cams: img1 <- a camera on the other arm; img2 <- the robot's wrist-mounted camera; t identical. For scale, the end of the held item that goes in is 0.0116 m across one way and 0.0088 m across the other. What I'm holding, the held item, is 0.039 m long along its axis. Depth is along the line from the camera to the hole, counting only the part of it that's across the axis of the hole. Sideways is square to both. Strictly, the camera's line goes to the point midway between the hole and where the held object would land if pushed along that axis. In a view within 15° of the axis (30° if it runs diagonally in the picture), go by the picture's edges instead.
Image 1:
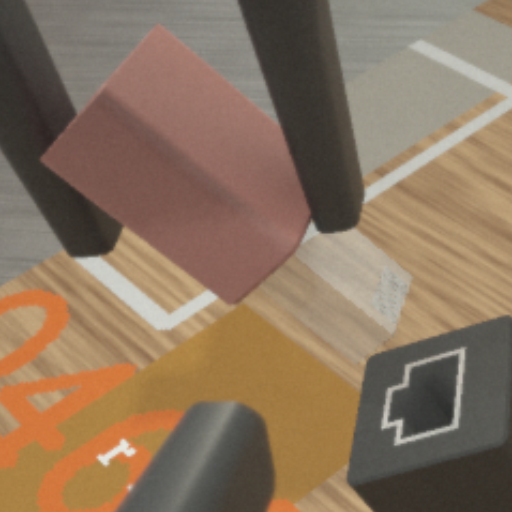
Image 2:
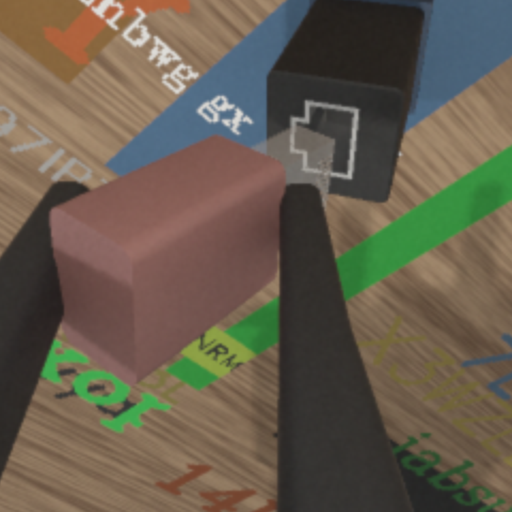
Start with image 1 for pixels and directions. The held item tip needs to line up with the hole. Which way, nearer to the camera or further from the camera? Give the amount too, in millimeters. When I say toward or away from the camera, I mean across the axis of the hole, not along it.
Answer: 2.2 mm nearer

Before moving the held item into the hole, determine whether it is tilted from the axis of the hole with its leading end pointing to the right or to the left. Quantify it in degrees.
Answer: 14 degrees right

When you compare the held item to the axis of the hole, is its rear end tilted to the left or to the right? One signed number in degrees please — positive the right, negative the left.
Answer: -14

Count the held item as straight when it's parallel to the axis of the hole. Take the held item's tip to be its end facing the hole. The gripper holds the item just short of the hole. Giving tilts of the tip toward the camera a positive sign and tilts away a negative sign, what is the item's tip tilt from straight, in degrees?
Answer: +18°

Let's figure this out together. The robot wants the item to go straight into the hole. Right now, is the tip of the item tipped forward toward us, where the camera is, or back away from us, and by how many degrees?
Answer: Forward toward us, 18 degrees.

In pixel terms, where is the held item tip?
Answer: [386, 320]

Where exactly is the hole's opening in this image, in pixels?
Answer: [431, 395]

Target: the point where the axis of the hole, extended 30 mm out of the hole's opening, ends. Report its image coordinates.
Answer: [299, 217]

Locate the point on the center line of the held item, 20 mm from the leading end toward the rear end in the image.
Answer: [248, 209]

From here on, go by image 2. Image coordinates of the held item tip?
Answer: [312, 167]

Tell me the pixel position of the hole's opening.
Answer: [329, 140]

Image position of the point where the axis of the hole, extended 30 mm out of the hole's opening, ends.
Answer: [278, 268]

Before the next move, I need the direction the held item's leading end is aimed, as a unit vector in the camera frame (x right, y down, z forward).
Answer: [0.60, -0.34, 0.72]

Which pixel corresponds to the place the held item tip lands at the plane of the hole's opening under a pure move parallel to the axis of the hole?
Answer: [328, 127]

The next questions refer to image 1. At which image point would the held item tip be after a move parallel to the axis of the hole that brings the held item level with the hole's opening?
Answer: [430, 381]

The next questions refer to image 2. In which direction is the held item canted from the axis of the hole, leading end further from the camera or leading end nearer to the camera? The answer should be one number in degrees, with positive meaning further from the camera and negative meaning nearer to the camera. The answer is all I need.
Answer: 3

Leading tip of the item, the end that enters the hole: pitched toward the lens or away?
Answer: Away
